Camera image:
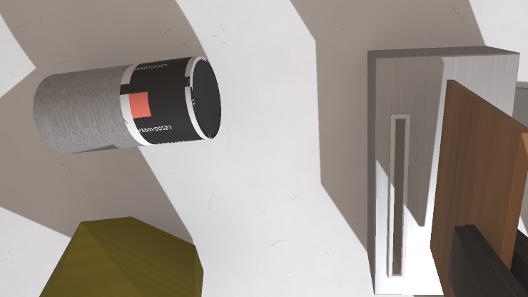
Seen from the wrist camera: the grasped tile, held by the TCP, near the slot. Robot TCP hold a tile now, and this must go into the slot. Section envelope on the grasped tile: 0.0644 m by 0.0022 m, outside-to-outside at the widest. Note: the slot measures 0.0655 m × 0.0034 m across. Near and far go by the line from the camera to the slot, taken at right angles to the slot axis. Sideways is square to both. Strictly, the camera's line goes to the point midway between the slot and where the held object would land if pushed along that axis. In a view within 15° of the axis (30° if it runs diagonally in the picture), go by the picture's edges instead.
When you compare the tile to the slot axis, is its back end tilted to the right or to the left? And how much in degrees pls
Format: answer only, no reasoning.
Left, 4 deg

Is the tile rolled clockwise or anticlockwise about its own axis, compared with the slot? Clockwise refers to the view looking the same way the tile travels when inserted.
Clockwise

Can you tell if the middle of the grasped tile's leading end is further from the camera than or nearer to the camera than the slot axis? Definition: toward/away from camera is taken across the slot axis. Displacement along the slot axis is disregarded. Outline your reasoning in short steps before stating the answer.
Leading end at (440, 168), slot at (398, 202)
Gap along the axis ≈ 2.6 mm
Pushed straight in, it lands at (438, 165)
Its miss has a component of 16.4 px nearer to the camera
Scale that way ≈ 2.44 px/mm
Offset = 16.4 / 2.44 = 6.7 mm
So: Nearer

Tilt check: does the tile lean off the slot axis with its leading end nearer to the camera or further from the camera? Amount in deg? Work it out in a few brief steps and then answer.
If it were straight, the tile would be seen about 28° from end-on
It's seen about 24° from end-on
Its back end leans 28 - 24 = 4° nearer to the camera, so its leading end points further from the camera
So: Further, 4 deg
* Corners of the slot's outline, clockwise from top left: (396, 119), (405, 119), (400, 274), (392, 275)
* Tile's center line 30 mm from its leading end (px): (461, 208)
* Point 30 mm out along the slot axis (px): (416, 249)
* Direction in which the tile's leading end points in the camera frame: [0.14, -0.27, 0.95]
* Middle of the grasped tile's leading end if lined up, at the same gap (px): (400, 205)
